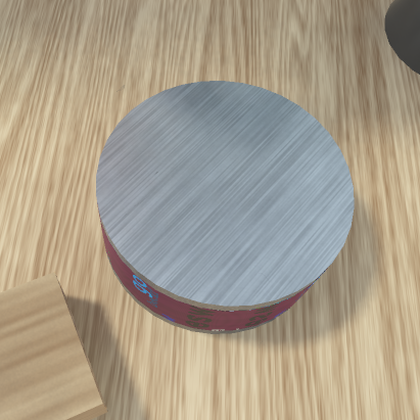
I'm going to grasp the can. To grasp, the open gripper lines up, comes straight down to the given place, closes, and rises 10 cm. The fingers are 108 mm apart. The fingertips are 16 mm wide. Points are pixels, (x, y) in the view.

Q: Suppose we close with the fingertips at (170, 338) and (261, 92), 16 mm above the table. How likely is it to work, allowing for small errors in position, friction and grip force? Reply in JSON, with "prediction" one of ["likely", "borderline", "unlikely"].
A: {"prediction": "likely"}
